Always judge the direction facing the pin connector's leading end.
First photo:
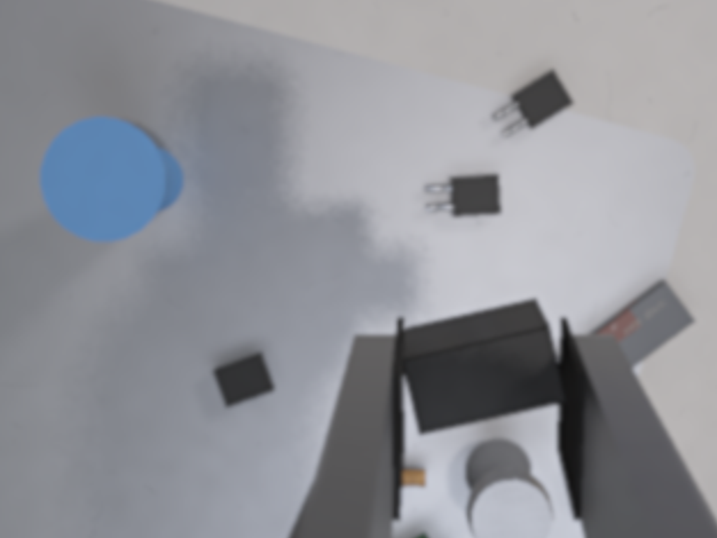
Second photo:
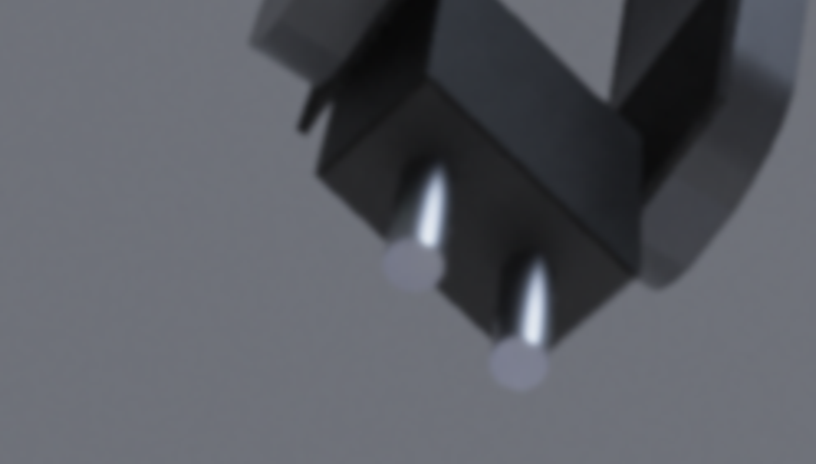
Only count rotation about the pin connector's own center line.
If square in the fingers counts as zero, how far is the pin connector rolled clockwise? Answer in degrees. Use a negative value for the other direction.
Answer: +13
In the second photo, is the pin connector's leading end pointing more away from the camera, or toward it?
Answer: toward
